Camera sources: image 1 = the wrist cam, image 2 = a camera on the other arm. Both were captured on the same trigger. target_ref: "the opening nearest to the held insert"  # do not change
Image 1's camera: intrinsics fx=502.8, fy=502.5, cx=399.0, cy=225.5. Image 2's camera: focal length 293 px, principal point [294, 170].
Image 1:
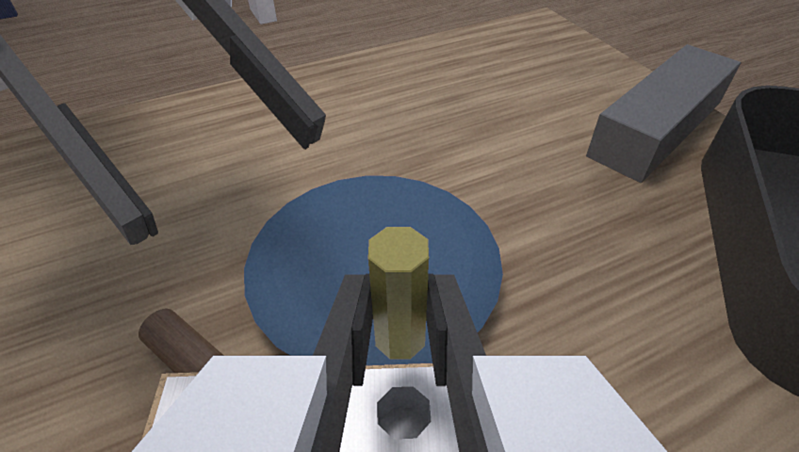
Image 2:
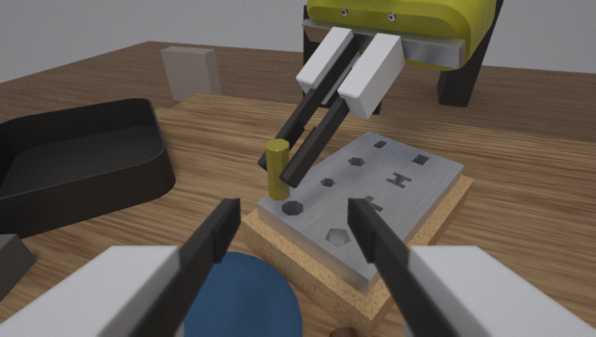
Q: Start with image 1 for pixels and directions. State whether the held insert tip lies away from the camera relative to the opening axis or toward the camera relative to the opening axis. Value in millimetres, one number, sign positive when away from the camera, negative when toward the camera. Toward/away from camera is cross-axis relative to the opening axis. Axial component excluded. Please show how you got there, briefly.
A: Image 1: tip at [400, 337], opening at [403, 411]
Image 2: tip at [279, 194], opening at [292, 208]
Let g be the gap along the axis, d the offset away from image 1's camera, and s the offset to the right in image 1
s ≈ -1.0 mm
In image 1 it looks 19.2 mm out along the axis: 0.4 g + 0.92 d + 0.01 s = 19.2
In image 2 it looks 9.2 mm out along the axis: 0.74 g - 0.46 d + 0.49 s = 9.2
Solving: g = 20.5 mm, d = 12.0 mm
Answer: 12.0
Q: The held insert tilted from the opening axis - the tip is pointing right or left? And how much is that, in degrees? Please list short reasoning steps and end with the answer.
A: Tip at [400, 337]
30 mm back along its center line: [398, 268]
If it were straight, that would be at [400, 269]
The difference has a component of 1.1 px left
At about 4.28 px/mm, that's 1.1 / 4.28 = 0.3 mm
Its back end leans asin(0.3 / 30) = 1° that way, so its tip points right
Answer: 1° right
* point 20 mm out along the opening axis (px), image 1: [403, 379]
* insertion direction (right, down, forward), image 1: [0.00, 0.69, 0.72]
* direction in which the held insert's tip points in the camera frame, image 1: [0.01, 0.70, 0.72]
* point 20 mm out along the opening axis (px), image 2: [292, 186]
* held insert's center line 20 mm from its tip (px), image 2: [278, 169]
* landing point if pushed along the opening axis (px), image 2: [280, 217]
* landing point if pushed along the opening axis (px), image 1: [400, 373]
